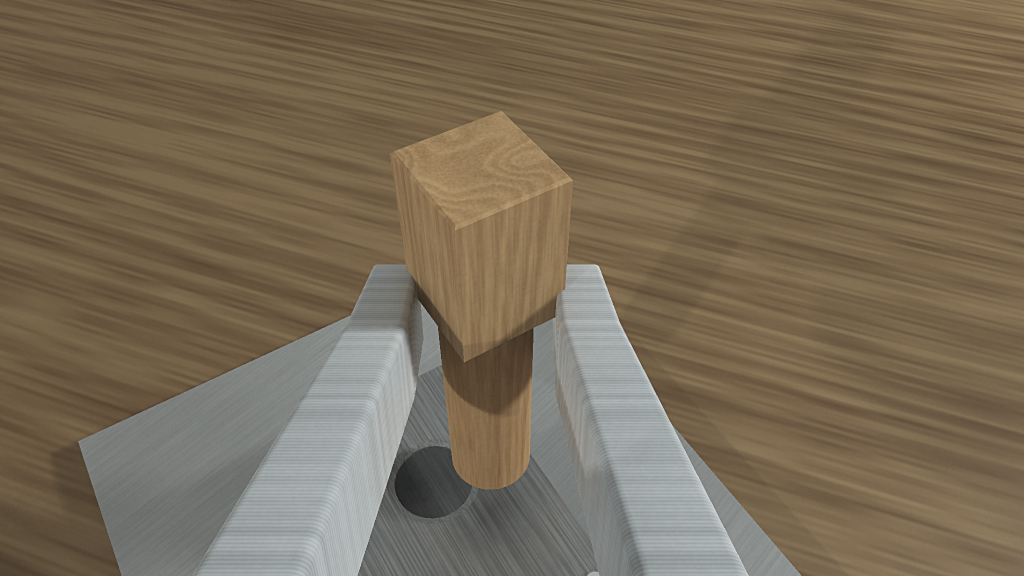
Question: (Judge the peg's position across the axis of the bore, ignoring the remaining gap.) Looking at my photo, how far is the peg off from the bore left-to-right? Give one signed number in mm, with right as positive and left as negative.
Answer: +15 mm
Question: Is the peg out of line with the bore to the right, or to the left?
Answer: right
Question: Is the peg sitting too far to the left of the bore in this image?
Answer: No
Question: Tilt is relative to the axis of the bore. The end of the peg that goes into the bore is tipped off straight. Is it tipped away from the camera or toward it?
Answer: toward
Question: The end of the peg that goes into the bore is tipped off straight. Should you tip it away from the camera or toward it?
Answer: away
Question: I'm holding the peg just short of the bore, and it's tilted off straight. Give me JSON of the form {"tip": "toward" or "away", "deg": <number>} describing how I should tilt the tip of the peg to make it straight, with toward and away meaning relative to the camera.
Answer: {"tip": "away", "deg": 2}
